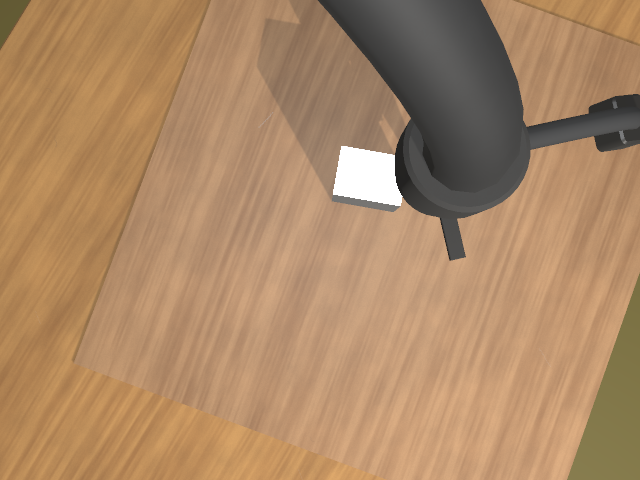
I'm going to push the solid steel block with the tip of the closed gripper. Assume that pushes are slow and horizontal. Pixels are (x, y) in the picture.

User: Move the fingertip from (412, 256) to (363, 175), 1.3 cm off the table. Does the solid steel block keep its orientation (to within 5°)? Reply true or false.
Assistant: false
